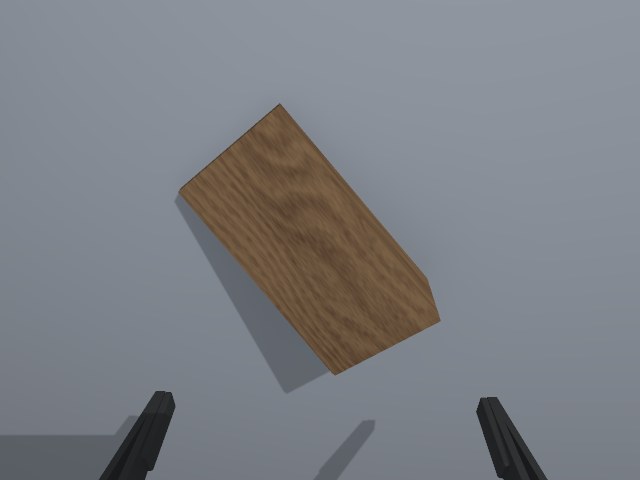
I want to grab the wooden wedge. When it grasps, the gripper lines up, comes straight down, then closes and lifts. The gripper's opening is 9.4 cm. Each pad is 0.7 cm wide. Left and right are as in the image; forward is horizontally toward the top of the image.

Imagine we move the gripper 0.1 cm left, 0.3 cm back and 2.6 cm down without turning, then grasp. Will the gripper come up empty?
Yes.

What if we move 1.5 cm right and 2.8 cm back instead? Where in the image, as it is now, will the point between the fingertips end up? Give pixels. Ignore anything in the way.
[366, 453]

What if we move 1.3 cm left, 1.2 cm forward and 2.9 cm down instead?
[288, 309]

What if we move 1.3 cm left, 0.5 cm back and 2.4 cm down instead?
[290, 353]

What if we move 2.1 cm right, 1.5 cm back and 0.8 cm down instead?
[385, 409]
